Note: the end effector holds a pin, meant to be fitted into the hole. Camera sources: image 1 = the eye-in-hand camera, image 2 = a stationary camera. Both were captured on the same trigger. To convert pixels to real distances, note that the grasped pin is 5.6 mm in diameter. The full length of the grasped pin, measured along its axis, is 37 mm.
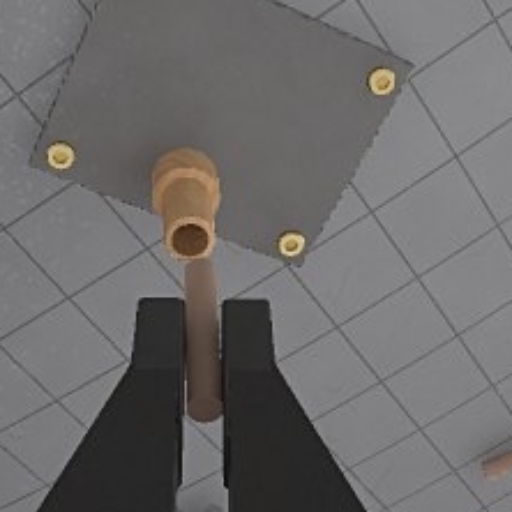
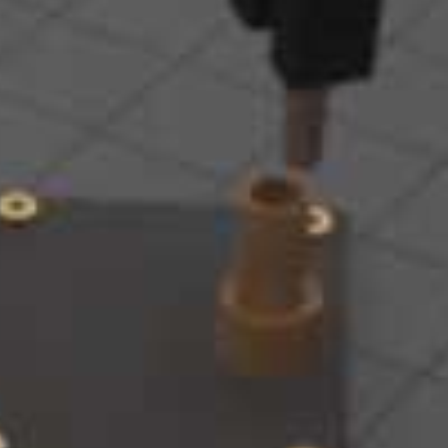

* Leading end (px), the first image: (200, 270)
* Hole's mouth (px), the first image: (189, 240)
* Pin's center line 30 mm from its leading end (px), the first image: (203, 378)
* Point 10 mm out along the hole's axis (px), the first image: (192, 269)
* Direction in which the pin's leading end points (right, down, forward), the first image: [-0.03, -0.36, 0.93]
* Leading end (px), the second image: (300, 156)
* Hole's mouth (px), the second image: (275, 193)
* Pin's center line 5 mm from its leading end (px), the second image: (303, 125)
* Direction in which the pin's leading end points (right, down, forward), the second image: [-0.03, 0.82, 0.57]
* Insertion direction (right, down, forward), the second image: [0.00, 0.84, 0.54]
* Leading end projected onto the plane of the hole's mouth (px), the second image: (299, 180)
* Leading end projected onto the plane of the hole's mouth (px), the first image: (199, 259)
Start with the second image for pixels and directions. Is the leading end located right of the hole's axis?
Yes
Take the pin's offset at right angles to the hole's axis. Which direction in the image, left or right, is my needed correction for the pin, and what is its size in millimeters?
Left, 3 mm
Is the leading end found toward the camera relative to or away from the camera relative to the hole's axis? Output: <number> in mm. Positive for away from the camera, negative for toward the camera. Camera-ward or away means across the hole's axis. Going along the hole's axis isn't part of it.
3
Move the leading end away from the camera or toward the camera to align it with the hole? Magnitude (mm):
Toward, 3 mm
